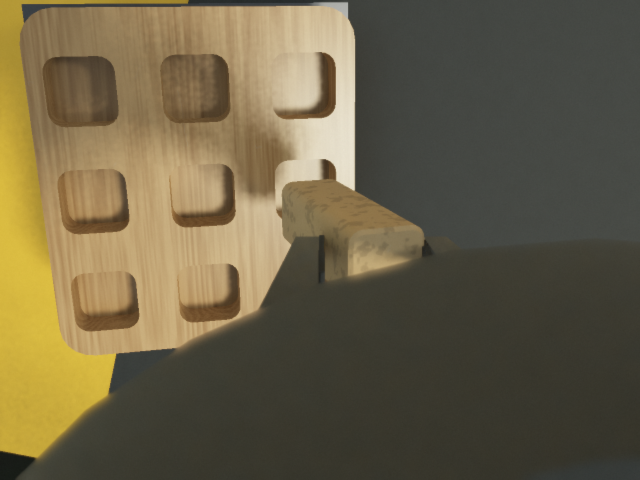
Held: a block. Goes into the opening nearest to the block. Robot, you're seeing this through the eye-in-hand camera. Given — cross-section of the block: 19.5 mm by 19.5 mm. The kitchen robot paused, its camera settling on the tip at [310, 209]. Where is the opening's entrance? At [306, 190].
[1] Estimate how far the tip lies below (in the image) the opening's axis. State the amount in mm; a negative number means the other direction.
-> -1
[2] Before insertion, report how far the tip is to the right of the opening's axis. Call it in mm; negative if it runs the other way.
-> -4
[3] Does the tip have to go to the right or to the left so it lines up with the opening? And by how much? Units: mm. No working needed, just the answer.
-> right, 4 mm
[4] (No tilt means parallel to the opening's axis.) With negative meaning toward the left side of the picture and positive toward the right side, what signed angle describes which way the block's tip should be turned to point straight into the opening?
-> +8°
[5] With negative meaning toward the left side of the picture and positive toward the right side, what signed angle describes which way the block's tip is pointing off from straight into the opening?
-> -8°
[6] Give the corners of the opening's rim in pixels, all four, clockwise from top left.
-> [274, 161], [336, 158], [336, 218], [276, 222]
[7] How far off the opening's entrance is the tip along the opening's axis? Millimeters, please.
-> 34 mm
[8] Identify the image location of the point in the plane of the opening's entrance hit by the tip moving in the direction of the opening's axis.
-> [294, 186]
